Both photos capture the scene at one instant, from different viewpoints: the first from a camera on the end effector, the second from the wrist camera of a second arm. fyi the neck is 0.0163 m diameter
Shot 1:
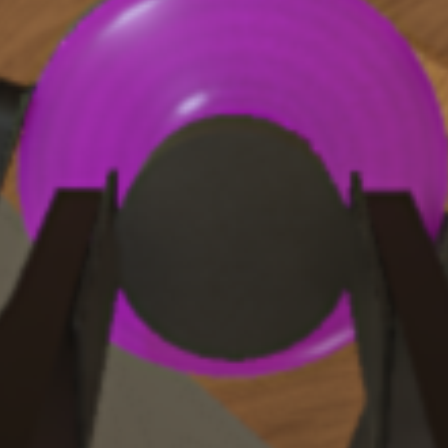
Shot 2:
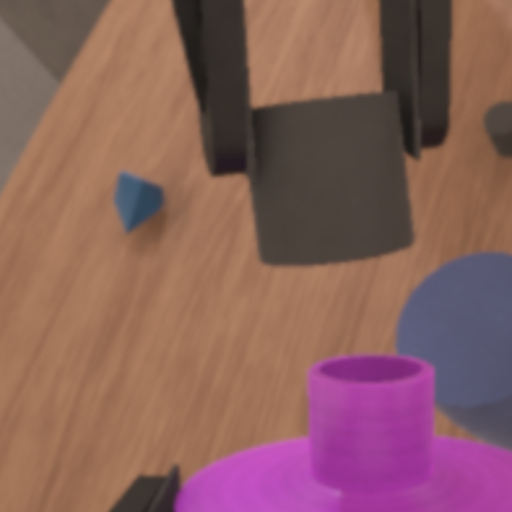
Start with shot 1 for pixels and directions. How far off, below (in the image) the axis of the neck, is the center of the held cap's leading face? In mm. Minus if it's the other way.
-0.4

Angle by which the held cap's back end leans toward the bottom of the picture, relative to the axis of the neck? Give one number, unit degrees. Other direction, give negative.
0

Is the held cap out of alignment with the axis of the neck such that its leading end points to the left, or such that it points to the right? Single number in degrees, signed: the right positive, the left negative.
6

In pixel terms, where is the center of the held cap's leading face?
[233, 213]

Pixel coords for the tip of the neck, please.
[256, 193]

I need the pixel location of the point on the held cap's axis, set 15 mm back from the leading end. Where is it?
[233, 240]

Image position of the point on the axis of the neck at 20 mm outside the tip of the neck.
[284, 223]

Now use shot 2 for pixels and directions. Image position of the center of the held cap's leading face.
[337, 251]

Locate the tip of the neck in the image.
[371, 368]

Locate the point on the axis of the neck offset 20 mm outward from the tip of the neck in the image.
[369, 215]

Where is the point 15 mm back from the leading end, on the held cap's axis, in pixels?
[322, 133]

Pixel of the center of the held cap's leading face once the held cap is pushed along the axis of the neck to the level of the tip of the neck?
[339, 370]

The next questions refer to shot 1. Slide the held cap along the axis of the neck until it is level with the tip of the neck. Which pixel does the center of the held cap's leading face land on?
[217, 190]

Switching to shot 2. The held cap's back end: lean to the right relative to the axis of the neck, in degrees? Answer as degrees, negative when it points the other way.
-6

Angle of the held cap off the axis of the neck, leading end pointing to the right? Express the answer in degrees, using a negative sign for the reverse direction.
6

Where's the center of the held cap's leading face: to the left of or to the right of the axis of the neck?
Left

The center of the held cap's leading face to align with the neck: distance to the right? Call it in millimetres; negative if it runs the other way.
4.2
